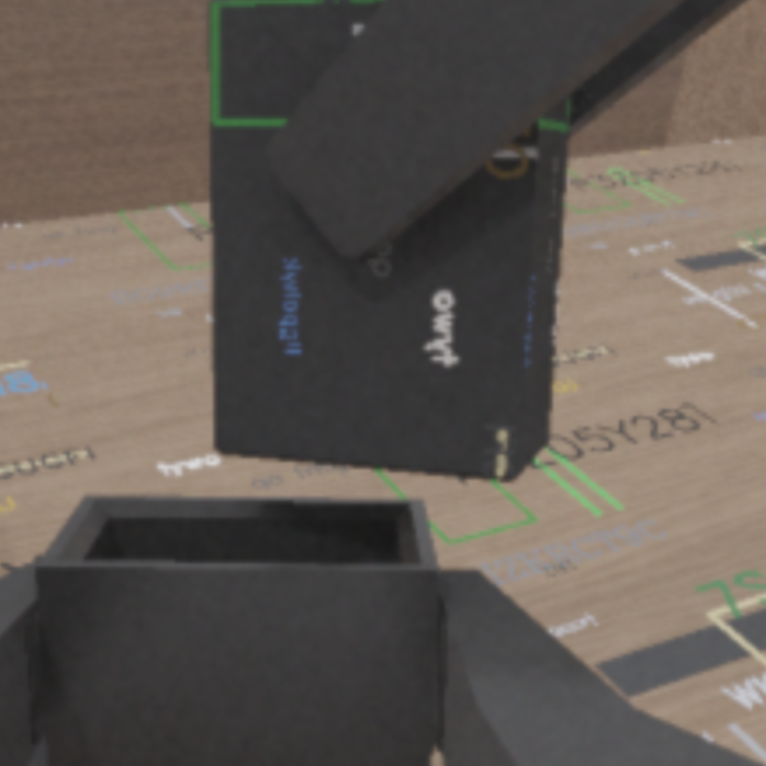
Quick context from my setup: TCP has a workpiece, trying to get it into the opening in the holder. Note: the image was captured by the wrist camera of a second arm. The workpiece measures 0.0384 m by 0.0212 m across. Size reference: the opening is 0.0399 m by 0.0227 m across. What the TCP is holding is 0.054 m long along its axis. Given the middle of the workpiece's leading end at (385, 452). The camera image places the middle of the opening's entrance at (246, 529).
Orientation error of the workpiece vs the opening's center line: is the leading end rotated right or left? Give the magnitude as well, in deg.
left, 0.3 degrees

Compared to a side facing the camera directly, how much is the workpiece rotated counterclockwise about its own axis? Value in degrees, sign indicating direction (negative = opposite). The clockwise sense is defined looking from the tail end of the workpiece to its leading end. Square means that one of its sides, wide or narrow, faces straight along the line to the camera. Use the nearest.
-16.4

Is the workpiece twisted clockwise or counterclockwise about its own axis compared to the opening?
clockwise

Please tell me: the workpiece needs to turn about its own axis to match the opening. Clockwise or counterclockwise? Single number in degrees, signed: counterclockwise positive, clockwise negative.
18.7

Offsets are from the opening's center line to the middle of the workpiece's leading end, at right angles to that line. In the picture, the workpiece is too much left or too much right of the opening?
Too much right

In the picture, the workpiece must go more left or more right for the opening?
More left
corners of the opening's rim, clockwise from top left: (108, 502), (396, 506), (404, 559), (75, 555)
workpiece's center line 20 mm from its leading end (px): (389, 294)
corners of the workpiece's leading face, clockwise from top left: (222, 455), (279, 426), (541, 449), (511, 482)
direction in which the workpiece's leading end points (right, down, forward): [-0.01, 0.96, 0.28]
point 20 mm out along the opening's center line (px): (244, 376)
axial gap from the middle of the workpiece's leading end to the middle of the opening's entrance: 10 mm
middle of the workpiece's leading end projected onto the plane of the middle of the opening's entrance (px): (383, 527)
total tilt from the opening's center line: 1.3 degrees
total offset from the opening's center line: 18 mm
